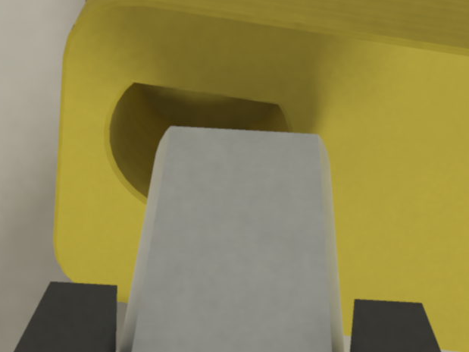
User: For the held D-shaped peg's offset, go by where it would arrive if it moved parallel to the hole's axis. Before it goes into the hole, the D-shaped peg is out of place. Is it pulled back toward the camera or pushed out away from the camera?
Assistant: Pulled back
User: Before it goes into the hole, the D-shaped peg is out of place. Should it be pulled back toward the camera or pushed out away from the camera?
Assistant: Pushed out
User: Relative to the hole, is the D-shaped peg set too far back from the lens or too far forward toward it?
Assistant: Too far forward toward the lens, 3.5 mm.
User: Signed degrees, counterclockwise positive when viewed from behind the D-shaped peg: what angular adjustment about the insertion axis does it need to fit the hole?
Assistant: -6
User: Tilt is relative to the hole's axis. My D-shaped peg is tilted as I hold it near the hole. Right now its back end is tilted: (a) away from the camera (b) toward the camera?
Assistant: a
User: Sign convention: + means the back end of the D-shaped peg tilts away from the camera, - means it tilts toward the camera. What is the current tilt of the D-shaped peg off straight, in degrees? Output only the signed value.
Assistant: +5
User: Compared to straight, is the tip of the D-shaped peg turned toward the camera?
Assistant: Yes
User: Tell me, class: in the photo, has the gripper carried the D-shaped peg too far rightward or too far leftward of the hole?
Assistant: It has carried it too far rightward.
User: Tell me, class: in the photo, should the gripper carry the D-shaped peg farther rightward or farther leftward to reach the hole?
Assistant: It should carry it farther leftward.
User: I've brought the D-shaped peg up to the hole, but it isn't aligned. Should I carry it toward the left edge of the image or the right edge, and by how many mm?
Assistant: The left edge, 6.2 mm
